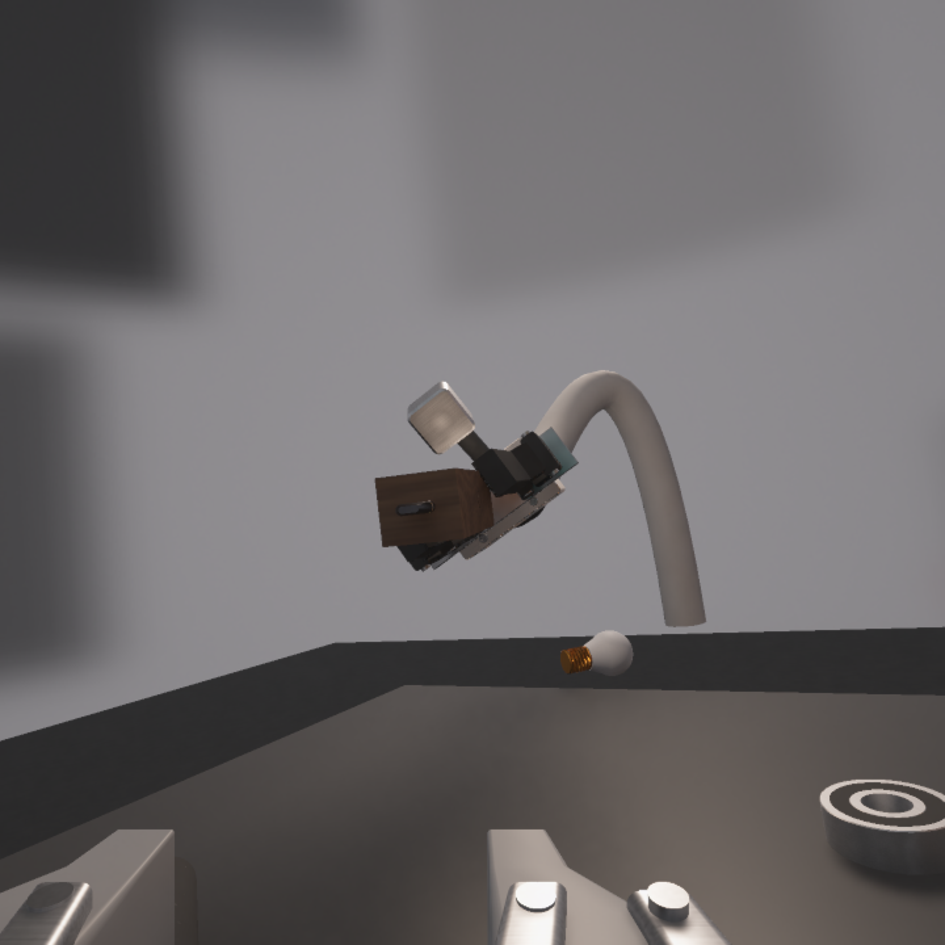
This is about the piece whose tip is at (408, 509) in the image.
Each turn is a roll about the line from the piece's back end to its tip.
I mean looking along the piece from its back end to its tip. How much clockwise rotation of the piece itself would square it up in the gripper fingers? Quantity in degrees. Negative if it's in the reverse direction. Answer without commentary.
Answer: 30
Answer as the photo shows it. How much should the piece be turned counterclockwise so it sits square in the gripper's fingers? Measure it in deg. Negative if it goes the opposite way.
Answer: 30
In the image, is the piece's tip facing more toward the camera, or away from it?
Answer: Toward
